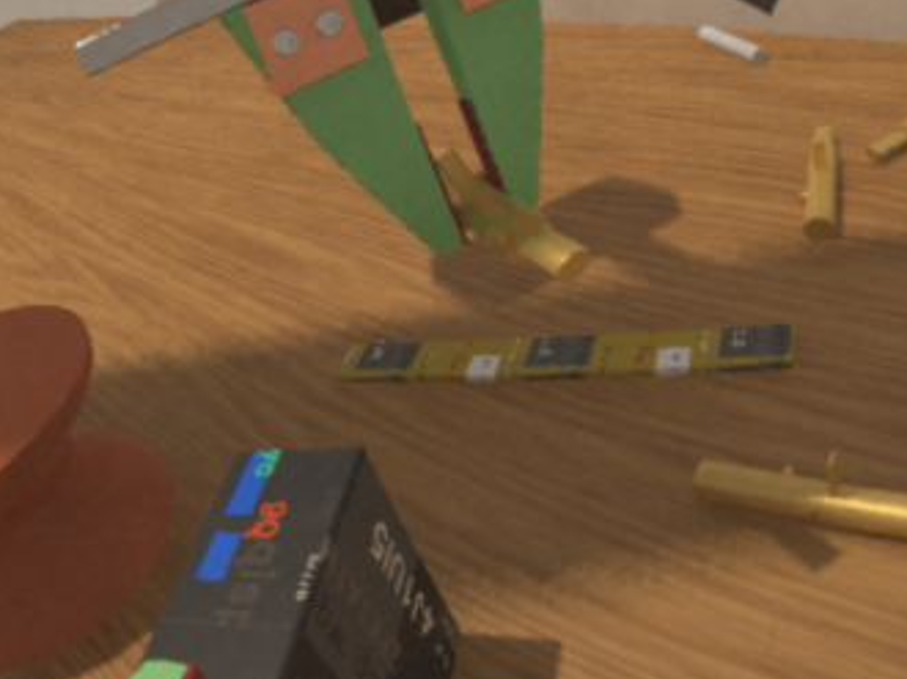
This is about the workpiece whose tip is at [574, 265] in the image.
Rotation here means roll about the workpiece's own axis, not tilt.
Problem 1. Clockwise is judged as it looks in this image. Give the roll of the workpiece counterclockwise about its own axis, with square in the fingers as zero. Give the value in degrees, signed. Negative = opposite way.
14.1
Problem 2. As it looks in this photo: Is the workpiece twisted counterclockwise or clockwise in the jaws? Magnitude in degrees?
14.1 degrees counterclockwise
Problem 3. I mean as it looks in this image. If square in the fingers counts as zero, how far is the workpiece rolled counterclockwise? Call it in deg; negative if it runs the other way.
14.1
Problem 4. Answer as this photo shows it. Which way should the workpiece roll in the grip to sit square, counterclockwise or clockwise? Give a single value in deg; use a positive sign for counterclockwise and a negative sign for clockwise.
-14.1
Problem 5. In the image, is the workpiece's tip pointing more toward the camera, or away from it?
Toward
